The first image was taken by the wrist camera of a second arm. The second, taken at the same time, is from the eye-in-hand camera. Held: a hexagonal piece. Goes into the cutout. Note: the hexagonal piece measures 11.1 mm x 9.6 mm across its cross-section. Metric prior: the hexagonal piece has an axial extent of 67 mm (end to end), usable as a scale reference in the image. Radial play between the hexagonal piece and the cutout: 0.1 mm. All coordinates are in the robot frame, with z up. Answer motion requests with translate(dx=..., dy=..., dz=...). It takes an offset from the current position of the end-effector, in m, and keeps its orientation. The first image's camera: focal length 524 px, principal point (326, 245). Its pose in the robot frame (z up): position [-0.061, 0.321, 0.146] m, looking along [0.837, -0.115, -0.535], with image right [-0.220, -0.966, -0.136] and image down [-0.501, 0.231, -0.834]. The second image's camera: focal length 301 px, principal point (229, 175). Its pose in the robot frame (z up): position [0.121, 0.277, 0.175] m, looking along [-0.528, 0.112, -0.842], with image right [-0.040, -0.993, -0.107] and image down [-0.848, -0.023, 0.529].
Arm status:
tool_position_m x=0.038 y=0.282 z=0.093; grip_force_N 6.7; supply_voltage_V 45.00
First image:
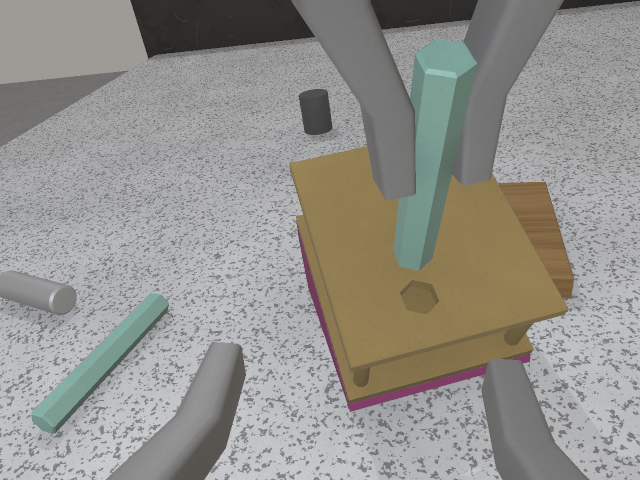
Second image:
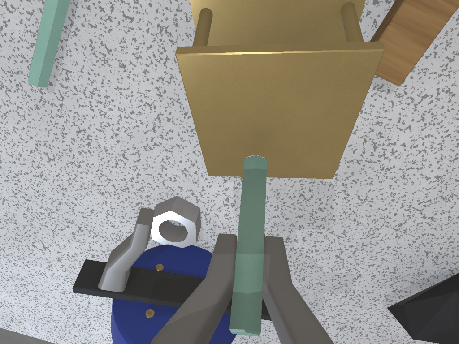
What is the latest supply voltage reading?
45.00 V
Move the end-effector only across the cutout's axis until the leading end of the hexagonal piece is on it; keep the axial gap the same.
translate(dx=-0.009, dy=0.001, dz=-0.004)
